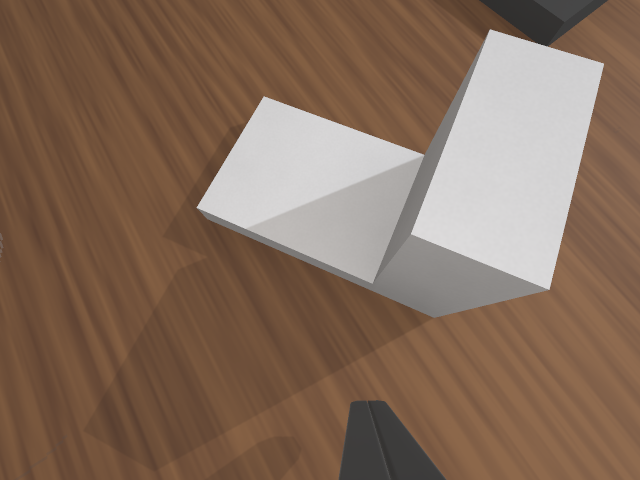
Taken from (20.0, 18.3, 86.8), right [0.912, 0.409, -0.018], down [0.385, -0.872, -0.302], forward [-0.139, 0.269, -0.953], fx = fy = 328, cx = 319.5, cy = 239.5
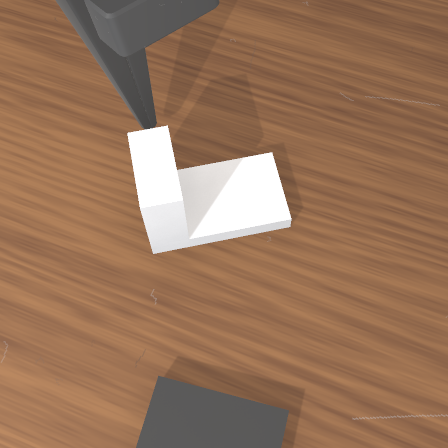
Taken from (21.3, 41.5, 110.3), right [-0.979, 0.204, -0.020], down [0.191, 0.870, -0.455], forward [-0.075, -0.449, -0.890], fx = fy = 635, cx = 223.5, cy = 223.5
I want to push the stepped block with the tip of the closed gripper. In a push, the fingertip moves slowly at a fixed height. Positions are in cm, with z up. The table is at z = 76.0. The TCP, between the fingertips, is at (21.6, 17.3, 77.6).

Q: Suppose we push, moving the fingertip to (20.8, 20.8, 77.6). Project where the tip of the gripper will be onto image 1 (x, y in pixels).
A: (386, 273)

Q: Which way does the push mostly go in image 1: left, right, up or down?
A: up

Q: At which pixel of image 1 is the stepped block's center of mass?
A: (399, 198)

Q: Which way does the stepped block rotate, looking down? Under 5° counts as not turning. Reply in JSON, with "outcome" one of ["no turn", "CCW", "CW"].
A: {"outcome": "no turn"}
